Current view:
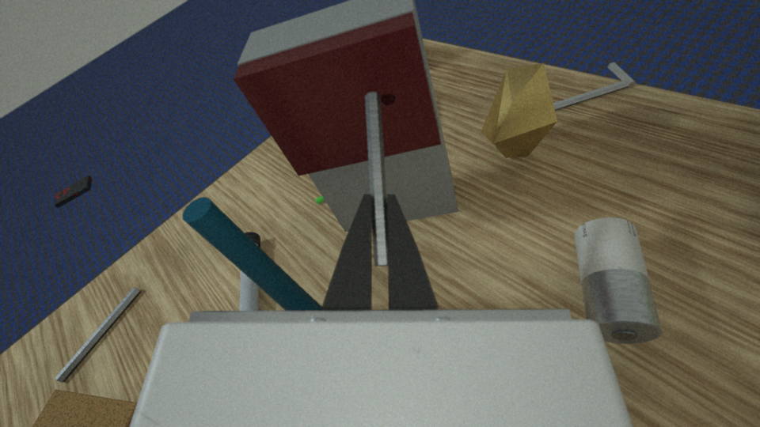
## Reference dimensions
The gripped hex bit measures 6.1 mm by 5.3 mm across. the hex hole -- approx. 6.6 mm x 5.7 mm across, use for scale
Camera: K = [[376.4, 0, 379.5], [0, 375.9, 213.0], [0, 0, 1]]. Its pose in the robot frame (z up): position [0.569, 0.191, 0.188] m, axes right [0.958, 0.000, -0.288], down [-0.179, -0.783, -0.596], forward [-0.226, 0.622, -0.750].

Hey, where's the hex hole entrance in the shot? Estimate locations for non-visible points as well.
[388, 100]

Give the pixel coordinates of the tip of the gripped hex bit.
[372, 94]

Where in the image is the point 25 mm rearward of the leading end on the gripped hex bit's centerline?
[376, 154]

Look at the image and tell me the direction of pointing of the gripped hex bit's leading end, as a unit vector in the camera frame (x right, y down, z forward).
[-0.06, -0.99, 0.15]

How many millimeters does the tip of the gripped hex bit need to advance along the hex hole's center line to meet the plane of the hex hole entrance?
4 mm

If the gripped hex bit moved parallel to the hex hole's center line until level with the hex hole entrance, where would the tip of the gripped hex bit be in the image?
[372, 88]

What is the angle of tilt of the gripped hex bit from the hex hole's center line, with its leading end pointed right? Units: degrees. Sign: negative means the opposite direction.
-3

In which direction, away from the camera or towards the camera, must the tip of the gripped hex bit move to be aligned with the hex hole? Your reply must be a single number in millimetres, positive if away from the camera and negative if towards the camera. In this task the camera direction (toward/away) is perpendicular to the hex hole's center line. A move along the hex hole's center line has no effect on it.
6

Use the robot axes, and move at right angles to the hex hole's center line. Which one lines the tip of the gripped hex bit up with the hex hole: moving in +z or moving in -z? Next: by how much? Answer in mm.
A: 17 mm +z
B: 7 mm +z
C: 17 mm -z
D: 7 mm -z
D

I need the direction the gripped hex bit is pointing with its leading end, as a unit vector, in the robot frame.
[0.09, 0.87, 0.49]

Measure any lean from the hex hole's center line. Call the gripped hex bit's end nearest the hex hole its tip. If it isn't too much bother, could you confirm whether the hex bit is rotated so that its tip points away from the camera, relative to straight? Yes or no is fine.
No

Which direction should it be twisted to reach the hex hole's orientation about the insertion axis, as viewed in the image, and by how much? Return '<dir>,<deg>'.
counterclockwise,17

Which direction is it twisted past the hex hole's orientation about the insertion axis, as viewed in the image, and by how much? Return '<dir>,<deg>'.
clockwise,17

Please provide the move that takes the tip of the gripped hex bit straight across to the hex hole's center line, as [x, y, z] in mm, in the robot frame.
[4.5, 0.0, -7.1]
